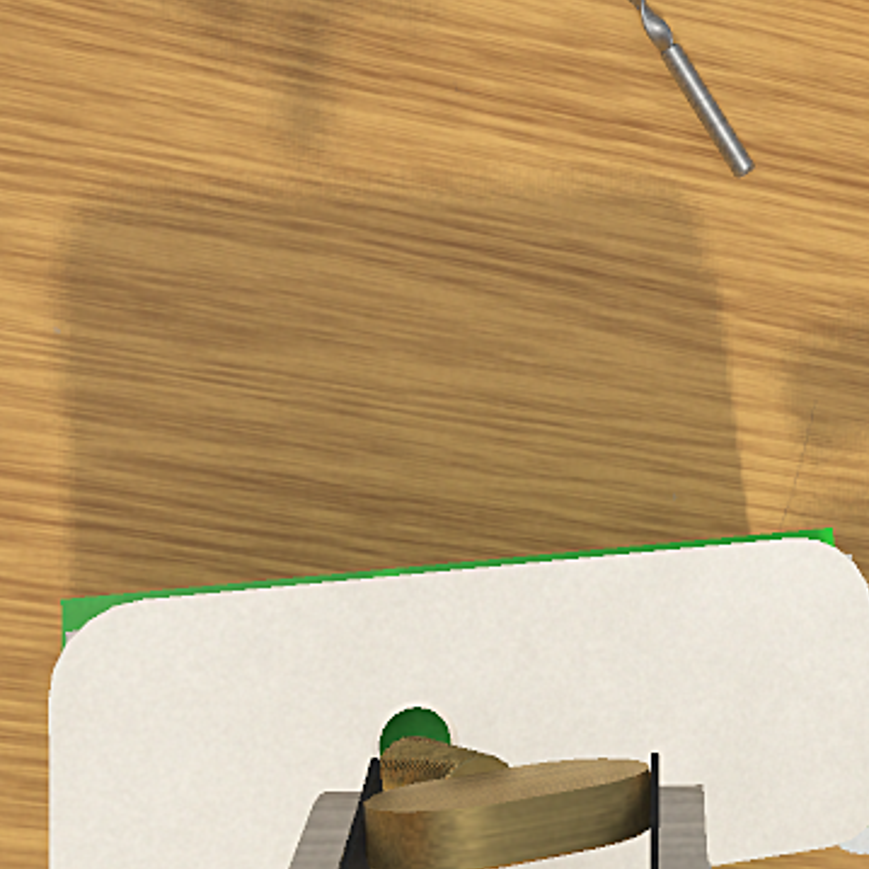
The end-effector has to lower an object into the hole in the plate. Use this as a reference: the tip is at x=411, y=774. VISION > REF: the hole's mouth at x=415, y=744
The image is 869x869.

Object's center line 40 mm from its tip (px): x=518, y=815
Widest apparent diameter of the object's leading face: 80 px
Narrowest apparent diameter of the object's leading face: 70 px
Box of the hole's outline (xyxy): [379, 707, 451, 781]
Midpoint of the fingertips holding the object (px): x=519, y=818
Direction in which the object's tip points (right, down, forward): [-0.45, 0.19, 0.87]
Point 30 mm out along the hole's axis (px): x=428, y=764
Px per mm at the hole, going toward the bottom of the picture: 6.9
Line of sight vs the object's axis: 17 degrees
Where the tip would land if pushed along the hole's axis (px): x=401, y=753
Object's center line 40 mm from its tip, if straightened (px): x=432, y=817
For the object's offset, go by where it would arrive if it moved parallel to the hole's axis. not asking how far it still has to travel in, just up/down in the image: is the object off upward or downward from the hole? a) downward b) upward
a
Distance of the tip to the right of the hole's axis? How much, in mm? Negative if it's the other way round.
-2
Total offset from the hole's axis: 2 mm
